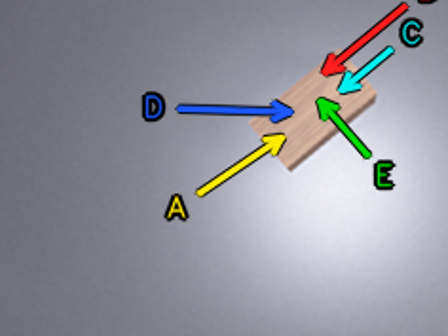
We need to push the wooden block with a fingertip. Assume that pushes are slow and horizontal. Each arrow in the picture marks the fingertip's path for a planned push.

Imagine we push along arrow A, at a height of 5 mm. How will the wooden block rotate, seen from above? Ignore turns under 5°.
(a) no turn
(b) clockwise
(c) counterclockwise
a
